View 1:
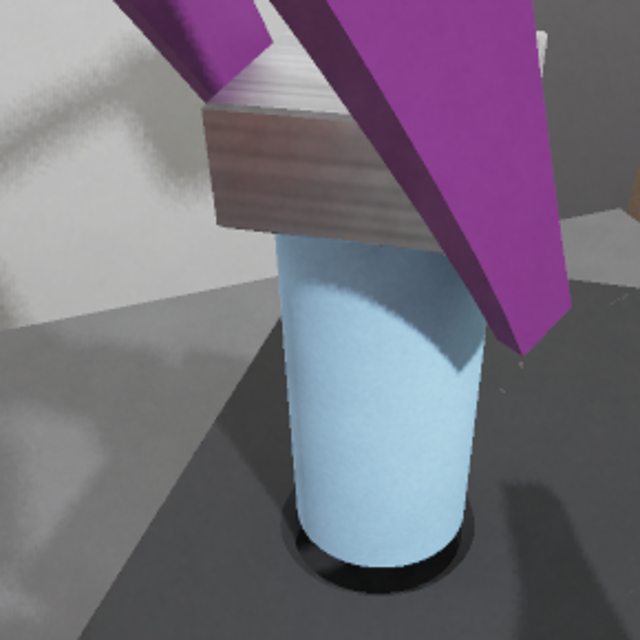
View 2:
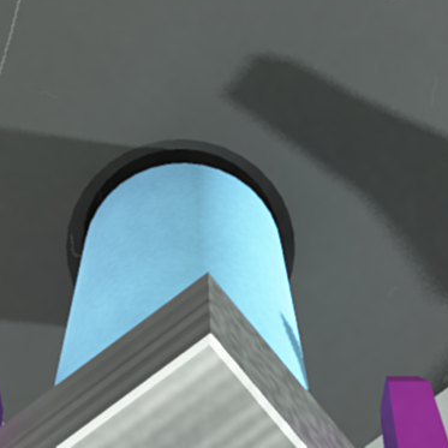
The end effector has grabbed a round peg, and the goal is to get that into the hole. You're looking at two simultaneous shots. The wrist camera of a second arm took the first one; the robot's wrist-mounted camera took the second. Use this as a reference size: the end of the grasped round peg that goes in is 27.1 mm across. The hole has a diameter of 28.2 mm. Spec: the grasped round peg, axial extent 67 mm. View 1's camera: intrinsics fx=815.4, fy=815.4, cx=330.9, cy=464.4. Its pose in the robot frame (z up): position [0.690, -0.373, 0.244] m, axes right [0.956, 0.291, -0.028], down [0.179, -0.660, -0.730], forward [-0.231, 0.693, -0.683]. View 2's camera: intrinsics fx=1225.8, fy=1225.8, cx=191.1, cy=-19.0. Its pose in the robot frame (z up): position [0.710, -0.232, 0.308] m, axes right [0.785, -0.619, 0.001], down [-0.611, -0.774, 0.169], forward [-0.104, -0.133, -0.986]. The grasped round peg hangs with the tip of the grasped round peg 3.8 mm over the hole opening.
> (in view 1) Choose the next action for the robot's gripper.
It's lined up and straight, so slide it straight in.
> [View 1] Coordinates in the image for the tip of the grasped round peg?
[380, 503]
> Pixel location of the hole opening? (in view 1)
[377, 518]
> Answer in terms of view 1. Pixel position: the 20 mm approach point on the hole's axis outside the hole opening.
[378, 427]
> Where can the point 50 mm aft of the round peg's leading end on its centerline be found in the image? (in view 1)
[385, 216]
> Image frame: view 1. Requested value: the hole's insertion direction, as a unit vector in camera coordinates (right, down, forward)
[0.03, 0.73, 0.68]
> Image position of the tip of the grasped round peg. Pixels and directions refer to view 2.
[182, 257]
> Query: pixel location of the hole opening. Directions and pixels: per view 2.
[180, 249]
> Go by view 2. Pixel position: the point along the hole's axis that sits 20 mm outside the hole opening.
[179, 311]
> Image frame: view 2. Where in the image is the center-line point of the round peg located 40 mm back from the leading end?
[181, 406]
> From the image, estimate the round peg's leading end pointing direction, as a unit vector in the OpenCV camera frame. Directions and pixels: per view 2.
[0.00, -0.17, 0.99]
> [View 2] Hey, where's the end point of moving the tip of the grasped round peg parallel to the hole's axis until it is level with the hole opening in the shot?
[183, 247]
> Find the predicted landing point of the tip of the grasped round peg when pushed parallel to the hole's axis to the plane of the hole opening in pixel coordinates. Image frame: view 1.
[379, 519]
